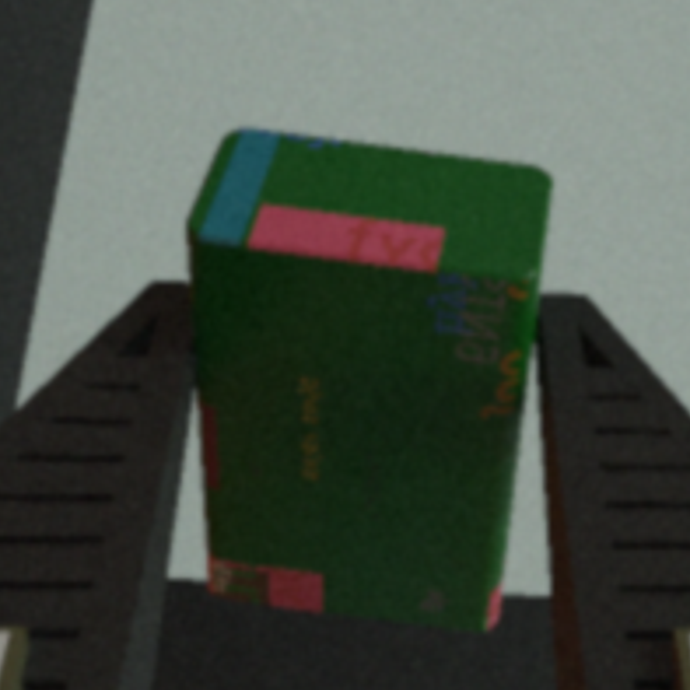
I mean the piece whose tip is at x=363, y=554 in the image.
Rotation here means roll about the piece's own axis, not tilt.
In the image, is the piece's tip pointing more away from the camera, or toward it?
Away
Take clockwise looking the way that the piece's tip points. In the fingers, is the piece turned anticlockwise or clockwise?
Clockwise
